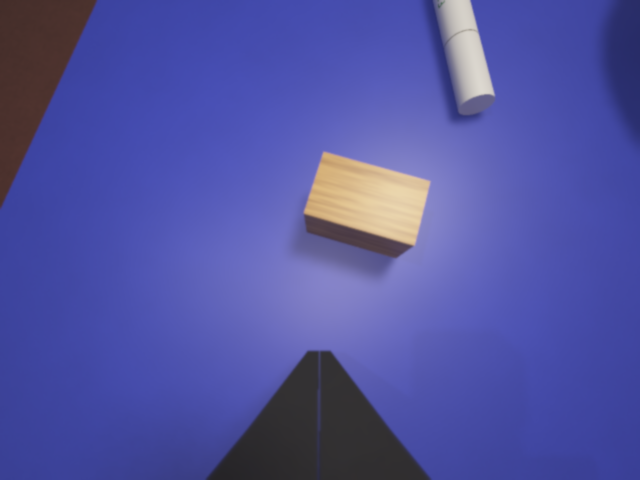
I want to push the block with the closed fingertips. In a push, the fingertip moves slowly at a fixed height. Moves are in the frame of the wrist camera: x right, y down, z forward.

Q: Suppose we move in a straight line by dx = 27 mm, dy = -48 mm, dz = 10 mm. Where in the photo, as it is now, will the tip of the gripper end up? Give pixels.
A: [385, 234]

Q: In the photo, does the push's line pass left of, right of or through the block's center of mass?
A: Right of it

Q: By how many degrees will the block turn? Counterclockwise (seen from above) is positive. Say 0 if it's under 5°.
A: 20
